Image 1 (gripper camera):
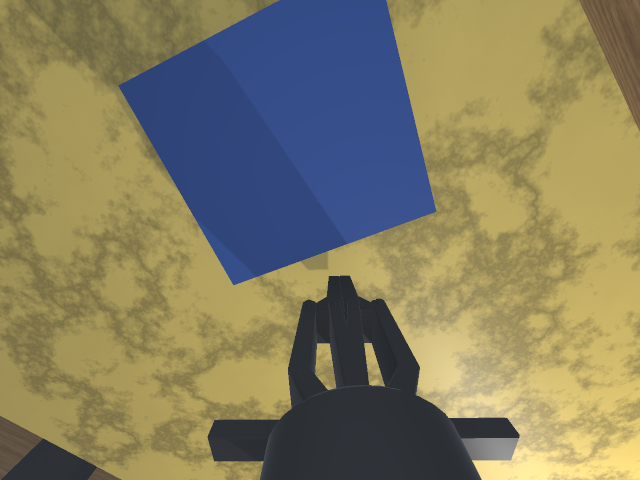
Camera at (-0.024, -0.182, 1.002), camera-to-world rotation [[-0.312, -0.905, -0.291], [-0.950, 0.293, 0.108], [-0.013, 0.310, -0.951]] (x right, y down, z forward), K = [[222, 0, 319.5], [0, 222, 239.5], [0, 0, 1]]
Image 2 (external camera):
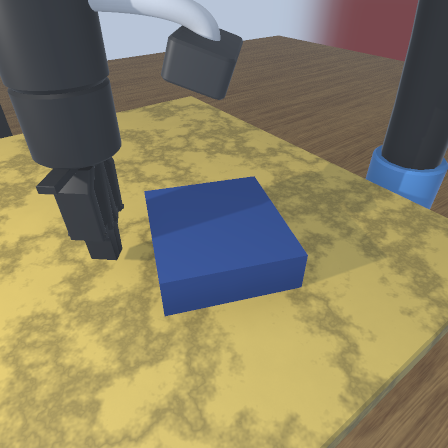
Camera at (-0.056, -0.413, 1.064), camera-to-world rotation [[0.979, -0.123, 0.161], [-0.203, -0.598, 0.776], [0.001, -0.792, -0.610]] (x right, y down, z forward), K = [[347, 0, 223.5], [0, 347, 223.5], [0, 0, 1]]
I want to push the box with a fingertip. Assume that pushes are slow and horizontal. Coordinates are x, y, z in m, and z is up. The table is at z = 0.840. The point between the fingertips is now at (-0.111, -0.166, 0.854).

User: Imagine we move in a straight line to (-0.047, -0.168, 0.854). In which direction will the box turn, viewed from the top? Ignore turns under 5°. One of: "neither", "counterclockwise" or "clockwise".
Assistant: neither

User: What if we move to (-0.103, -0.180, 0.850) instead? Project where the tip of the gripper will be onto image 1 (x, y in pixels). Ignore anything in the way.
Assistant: (352, 273)
